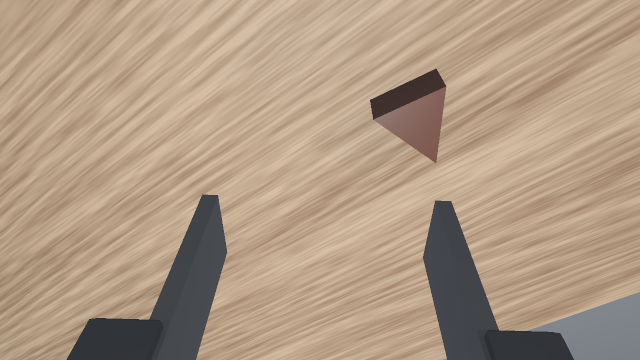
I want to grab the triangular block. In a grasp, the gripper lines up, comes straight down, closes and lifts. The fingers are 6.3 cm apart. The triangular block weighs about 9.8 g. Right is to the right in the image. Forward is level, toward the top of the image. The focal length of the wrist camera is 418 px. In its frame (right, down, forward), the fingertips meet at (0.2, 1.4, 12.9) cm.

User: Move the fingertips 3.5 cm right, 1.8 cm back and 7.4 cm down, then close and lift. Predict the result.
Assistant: It's held firmly, and lifts cleanly.

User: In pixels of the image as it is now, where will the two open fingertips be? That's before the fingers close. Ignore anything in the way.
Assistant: (335, 150) and (467, 153)

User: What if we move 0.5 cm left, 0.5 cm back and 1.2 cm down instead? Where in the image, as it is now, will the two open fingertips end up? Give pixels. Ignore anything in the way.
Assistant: (217, 210) and (403, 215)

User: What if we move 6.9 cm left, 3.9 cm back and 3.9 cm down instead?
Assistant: (100, 227) and (242, 231)

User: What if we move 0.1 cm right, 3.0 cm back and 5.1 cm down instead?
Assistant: (259, 198) and (398, 201)

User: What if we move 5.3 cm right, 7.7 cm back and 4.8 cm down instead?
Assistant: (368, 277) and (493, 280)
